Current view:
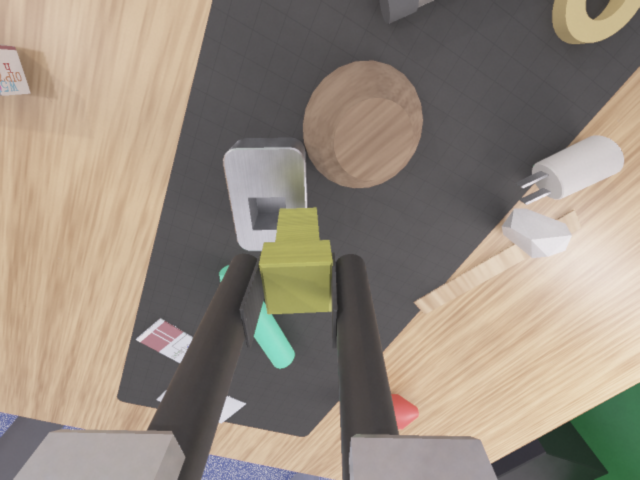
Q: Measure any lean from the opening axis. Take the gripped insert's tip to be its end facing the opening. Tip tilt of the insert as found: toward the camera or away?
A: As found, the tip is tilted 3° toward the camera.
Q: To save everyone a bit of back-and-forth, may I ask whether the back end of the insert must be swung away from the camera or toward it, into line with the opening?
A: Toward
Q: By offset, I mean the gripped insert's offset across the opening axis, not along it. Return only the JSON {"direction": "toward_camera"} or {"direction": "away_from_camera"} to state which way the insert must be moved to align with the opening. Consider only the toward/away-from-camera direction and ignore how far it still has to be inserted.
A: {"direction": "away_from_camera"}
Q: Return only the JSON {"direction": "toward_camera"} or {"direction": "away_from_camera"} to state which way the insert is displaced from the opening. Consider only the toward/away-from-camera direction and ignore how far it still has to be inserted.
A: {"direction": "toward_camera"}
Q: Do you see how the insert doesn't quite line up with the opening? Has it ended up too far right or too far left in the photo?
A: It's ended up too far right.
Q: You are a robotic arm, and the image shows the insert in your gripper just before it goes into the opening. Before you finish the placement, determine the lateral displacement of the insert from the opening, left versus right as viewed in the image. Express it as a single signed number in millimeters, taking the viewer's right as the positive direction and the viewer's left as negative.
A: +17.2 mm
